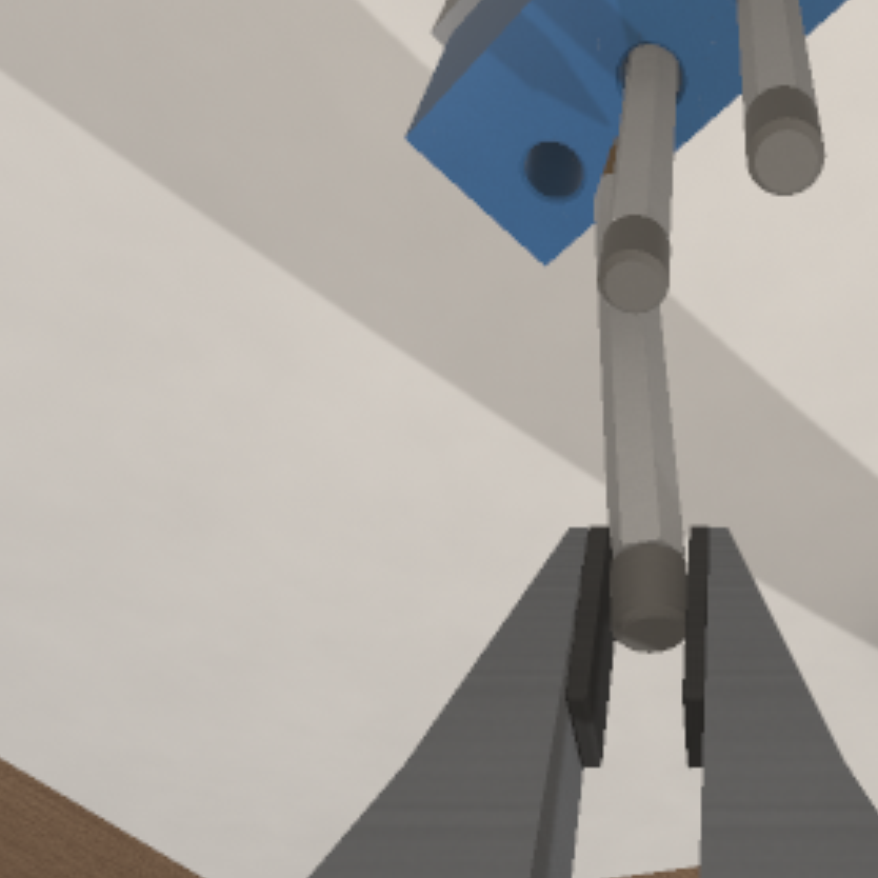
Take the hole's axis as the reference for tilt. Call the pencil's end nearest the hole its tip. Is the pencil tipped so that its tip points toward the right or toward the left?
Its tip points toward the left.

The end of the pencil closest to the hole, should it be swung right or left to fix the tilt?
It should be swung right.

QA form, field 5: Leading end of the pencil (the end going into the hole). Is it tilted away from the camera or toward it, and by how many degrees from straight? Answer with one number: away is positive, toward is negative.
-3°

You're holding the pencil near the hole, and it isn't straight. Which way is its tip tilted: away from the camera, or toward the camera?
toward

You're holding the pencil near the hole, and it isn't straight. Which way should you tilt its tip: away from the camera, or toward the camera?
away

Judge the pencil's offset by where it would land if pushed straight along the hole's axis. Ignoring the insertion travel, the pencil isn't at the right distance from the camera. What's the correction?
Move it farther from the camera.

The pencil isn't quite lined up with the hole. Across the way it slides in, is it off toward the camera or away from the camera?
toward

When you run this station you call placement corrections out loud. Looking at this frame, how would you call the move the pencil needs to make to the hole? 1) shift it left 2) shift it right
1

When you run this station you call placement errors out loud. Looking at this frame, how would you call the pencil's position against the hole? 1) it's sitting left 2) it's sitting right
2
